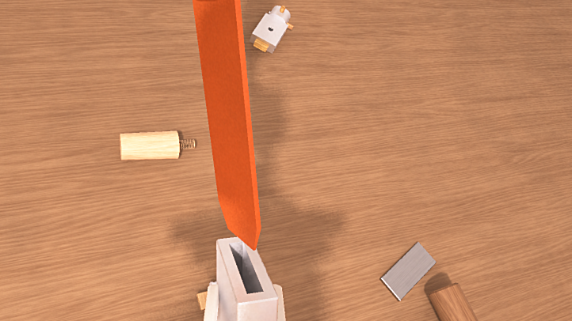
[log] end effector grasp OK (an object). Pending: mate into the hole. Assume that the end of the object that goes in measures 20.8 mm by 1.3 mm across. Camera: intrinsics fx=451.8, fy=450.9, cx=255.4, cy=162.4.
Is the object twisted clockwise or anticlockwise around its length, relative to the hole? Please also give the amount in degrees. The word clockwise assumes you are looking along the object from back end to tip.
Anticlockwise, 17°

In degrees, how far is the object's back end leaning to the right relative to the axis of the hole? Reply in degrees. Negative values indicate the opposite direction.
-6

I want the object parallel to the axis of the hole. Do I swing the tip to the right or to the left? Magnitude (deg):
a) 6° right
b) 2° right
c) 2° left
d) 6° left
d

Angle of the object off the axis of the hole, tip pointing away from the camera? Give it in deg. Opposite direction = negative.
-1

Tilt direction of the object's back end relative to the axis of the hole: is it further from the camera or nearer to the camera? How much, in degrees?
Further, 1°

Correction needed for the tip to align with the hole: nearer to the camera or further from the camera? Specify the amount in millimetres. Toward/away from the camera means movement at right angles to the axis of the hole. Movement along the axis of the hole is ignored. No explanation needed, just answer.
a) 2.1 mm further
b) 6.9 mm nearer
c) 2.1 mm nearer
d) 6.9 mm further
a

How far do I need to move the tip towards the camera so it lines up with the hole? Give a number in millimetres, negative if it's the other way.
-2.1

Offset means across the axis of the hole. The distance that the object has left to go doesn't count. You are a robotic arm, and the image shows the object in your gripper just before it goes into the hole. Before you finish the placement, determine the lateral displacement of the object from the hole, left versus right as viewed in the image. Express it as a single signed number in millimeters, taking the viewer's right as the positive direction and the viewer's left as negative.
-1.1 mm

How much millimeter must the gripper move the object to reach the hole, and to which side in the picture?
1.1 mm to the right

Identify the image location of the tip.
[241, 238]

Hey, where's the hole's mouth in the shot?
[244, 265]

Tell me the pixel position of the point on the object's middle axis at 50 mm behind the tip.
[220, 51]

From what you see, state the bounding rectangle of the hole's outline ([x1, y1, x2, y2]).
[228, 241, 263, 294]

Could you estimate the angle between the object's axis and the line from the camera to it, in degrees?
58°

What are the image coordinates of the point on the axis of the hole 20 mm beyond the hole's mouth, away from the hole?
[245, 203]

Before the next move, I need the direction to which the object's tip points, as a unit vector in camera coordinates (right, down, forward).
[0.08, 0.92, 0.38]

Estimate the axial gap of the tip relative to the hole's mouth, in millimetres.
10.2 mm

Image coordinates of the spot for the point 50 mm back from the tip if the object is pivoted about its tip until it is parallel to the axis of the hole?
[244, 50]

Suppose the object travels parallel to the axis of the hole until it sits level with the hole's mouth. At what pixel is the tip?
[240, 269]
